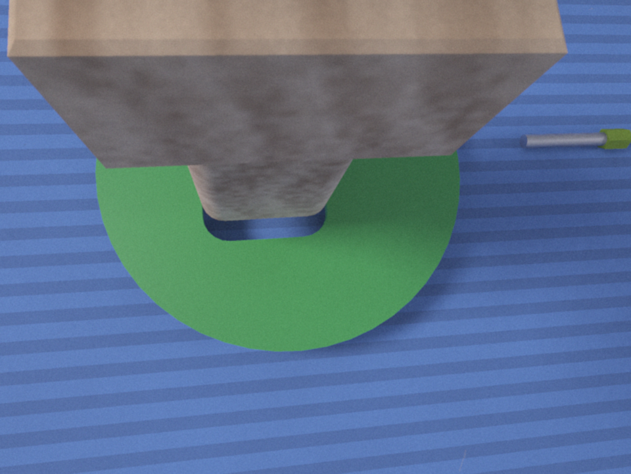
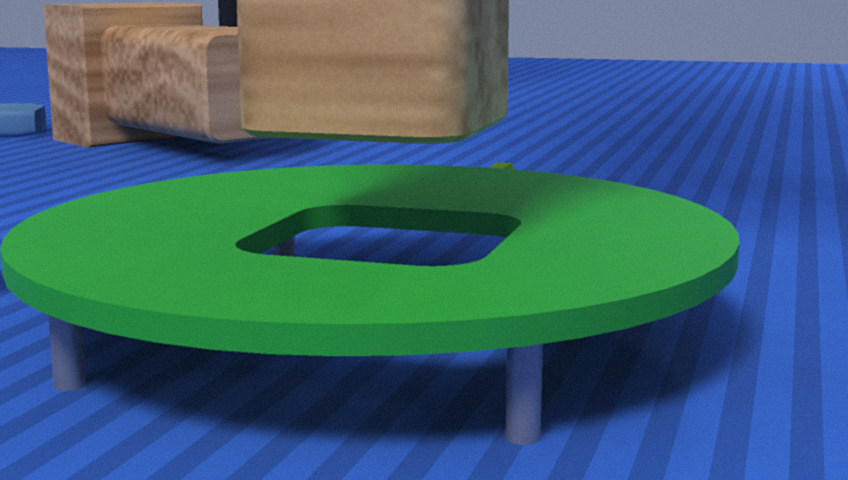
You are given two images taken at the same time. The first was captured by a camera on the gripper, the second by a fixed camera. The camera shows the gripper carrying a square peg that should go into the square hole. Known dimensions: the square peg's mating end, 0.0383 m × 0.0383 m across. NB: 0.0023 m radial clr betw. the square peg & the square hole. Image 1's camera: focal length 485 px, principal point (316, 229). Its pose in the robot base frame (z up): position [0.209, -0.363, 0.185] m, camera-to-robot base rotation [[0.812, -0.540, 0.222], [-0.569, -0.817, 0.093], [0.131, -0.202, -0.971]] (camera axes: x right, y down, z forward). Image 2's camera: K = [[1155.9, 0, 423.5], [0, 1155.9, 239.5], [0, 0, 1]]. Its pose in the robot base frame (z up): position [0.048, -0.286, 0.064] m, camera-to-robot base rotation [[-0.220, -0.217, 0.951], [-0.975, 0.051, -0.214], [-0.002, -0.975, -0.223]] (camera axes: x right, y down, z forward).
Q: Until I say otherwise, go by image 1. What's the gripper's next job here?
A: It's lined up and straight, so guide it straight in.
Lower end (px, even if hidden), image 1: (262, 159)
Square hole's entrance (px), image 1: (263, 178)
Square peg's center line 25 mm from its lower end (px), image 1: (265, 126)
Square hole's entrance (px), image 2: (384, 231)
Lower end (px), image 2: (380, 126)
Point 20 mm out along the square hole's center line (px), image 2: (383, 117)
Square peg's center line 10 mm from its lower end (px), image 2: (379, 67)
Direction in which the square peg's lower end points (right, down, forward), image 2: [0.00, 0.98, 0.22]
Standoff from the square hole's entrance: 18.4 mm
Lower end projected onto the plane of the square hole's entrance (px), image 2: (381, 232)
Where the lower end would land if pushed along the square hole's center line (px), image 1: (261, 177)
